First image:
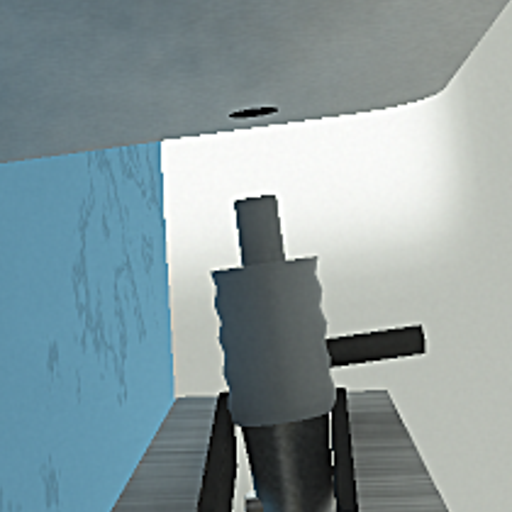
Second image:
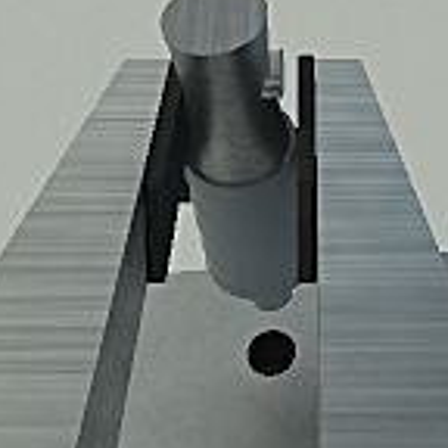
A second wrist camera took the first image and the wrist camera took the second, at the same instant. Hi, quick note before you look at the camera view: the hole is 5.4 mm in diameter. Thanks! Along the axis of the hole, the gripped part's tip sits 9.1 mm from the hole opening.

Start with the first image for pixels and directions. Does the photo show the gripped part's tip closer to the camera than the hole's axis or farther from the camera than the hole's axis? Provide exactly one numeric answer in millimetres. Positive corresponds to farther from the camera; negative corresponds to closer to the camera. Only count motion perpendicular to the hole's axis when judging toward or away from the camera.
1.0

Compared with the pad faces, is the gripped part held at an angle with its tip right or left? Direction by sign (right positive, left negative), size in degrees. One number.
-7
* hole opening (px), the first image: [253, 112]
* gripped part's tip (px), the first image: [255, 198]
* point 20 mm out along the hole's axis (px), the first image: [279, 297]
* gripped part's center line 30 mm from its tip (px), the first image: [293, 482]
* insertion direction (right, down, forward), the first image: [-0.14, -0.98, 0.12]
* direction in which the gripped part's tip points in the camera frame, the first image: [-0.14, -0.98, 0.12]
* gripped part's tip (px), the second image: [271, 292]
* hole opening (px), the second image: [271, 352]
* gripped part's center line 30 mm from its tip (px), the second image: [229, 91]
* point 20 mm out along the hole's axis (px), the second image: [245, 234]
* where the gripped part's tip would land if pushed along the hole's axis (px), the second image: [281, 344]
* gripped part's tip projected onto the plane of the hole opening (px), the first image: [243, 115]
